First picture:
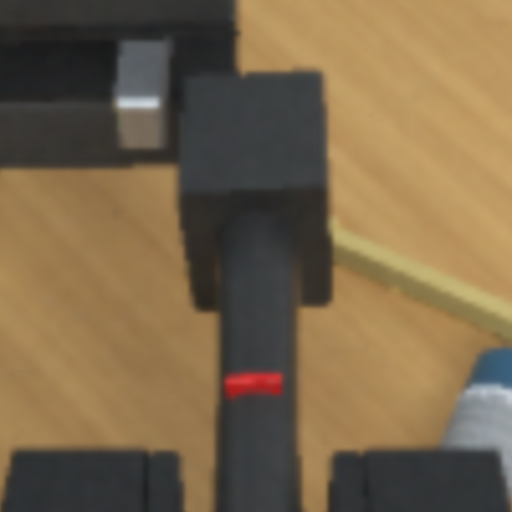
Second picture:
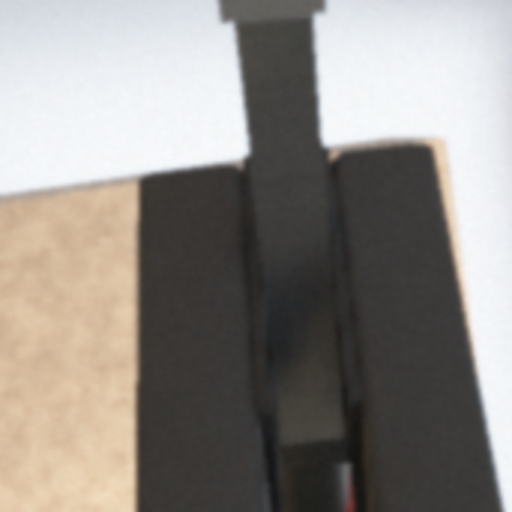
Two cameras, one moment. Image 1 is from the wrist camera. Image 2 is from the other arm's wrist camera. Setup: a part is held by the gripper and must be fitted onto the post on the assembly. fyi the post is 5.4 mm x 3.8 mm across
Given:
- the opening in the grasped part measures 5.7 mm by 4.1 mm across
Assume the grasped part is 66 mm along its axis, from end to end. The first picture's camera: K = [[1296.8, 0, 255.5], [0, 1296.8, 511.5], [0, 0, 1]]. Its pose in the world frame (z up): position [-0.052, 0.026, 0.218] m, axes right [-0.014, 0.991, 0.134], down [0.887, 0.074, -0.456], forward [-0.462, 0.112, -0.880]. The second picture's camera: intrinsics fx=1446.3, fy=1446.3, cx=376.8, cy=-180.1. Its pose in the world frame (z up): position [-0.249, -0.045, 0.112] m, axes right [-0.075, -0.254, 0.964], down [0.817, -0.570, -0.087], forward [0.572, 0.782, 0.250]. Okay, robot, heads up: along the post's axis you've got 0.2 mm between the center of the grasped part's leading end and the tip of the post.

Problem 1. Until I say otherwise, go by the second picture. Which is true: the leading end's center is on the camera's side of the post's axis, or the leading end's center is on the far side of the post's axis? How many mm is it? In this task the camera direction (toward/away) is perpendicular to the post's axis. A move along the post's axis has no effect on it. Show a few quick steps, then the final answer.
The second picture: leading end at [295, 328], post at [311, 424]
The first picture: leading end at [257, 134], post at [140, 128]
Let g be the gap along the axis, d the offset away from the second picture's camera, and s the offset to the right in the second picture
s ≈ -0.6 mm
In the second picture it looks -8.5 mm out along the axis: 0.52 g - 0.86 d = -8.5
In the first picture it looks 10.0 mm across the axis (right is positive): 0.99 d - 0.13 s = 10.0
Solving: g = 0.2 mm, d = 10.0 mm
Answer: far side, 10.0 mm
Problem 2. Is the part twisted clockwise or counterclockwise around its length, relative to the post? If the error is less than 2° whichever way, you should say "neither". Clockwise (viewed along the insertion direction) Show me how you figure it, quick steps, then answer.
Across its leading end, its midline runs from [225, 332] to [365, 323]
Matched to the post, that would run from [225, 336] to [365, 319]
So it's rolled about 4° counterclockwise
Answer: counterclockwise
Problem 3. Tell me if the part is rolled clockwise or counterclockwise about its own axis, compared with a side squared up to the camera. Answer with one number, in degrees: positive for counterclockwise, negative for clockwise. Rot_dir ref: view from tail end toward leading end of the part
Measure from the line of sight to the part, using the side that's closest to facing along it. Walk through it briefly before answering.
Across its leading end, its midline runs from [225, 332] to [365, 323]
Square to the camera, that would run from [225, 337] to [365, 319]
So it's rolled about 4° counterclockwise
Answer: 4
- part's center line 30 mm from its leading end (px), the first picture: [258, 414]
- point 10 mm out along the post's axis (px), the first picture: [134, 211]
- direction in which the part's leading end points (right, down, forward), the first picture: [0.00, -0.84, 0.55]
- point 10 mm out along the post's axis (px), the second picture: [316, 483]
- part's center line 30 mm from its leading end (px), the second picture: [312, 495]
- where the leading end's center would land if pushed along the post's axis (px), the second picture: [295, 327]
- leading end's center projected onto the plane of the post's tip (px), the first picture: [257, 133]
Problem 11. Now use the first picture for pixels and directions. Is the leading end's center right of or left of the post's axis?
right
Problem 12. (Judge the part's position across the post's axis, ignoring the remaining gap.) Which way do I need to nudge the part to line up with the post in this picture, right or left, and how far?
Left, 10.0 mm
